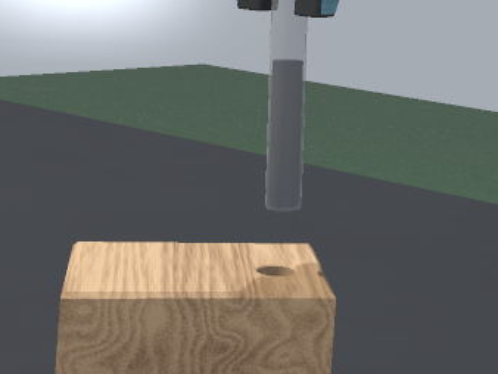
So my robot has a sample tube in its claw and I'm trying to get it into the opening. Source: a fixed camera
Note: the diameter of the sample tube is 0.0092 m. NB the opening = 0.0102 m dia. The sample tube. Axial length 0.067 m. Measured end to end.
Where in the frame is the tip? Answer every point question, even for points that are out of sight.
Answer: (283, 208)
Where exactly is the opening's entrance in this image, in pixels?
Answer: (276, 270)
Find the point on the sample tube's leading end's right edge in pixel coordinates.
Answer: (299, 208)
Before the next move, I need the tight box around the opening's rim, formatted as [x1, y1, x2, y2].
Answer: [256, 264, 296, 275]
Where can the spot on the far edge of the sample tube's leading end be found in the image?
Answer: (283, 204)
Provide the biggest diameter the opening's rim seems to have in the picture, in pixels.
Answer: 40 px
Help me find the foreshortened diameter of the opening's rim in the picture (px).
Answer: 11 px
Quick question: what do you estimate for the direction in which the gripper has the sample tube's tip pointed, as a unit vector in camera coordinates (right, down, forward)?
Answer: [-0.03, 1.00, 0.00]
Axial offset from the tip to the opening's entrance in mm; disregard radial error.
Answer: 16.8 mm
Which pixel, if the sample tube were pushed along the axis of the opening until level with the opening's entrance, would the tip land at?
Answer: (278, 272)
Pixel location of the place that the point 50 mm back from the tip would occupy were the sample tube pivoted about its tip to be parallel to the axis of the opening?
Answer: (297, 14)
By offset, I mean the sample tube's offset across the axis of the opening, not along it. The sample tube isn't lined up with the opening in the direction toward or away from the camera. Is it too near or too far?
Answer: Too near
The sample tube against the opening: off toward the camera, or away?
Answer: toward the camera
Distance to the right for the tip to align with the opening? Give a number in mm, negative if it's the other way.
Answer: -0.6
